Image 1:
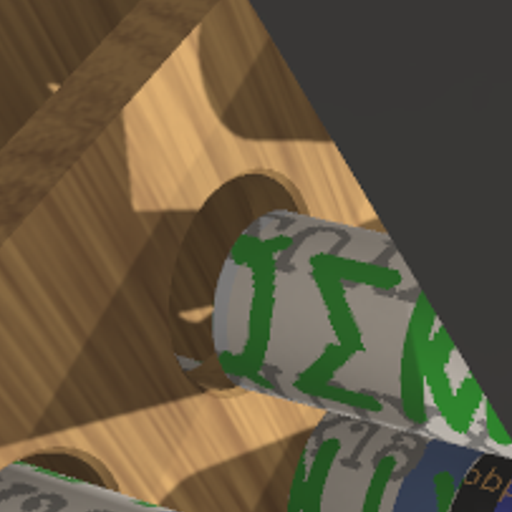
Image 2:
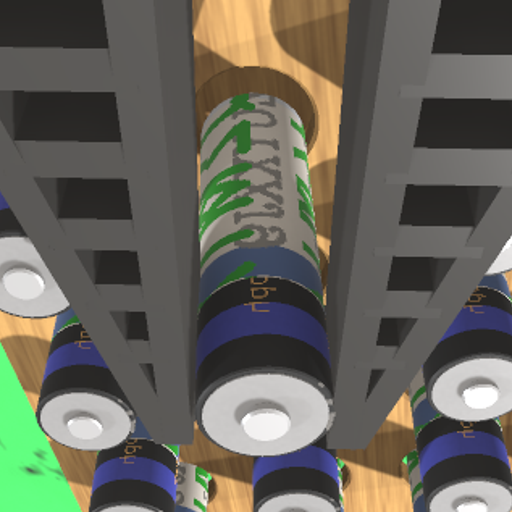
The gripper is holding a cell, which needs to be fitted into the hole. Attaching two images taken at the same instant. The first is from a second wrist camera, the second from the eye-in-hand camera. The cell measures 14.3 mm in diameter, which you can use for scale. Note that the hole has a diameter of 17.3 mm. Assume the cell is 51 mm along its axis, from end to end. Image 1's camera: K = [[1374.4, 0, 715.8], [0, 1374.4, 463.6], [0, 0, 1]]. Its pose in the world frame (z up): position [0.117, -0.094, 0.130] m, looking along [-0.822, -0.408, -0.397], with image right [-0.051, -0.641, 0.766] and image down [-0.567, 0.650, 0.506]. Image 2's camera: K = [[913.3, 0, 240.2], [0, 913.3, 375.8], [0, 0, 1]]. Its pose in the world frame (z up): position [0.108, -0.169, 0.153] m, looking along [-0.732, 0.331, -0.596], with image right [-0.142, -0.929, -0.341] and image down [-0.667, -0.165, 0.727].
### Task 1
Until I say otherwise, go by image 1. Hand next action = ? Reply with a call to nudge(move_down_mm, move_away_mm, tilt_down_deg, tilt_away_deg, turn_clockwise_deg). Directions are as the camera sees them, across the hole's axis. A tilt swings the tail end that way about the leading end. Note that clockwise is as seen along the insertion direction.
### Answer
nudge(-0.8, -0.9, 1, -1, 0)
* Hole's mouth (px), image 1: [247, 285]
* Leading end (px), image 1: [264, 300]
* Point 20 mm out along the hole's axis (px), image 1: [476, 347]
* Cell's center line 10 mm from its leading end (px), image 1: [378, 327]
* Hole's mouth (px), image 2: [252, 125]
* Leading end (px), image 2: [252, 138]
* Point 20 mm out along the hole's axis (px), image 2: [251, 216]
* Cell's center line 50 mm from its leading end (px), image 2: [265, 417]
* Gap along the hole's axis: 1.2 mm
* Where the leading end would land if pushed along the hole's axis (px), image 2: [252, 133]
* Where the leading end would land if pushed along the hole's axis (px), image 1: [251, 296]
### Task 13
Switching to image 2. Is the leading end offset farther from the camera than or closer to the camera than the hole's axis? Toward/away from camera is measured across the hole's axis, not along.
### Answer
Farther
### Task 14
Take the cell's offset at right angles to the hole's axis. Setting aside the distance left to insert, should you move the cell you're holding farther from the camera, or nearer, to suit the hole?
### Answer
Nearer
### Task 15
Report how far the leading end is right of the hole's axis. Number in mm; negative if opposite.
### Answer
0.0
